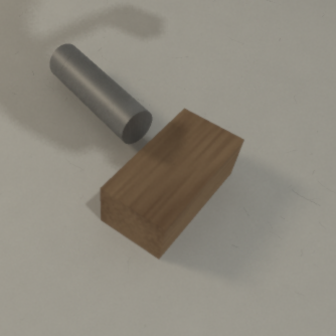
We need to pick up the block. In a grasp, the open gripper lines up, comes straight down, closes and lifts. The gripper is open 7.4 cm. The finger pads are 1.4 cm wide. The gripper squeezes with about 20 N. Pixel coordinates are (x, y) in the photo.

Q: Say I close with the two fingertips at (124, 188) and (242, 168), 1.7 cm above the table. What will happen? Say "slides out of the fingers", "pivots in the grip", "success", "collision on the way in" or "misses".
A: collision on the way in
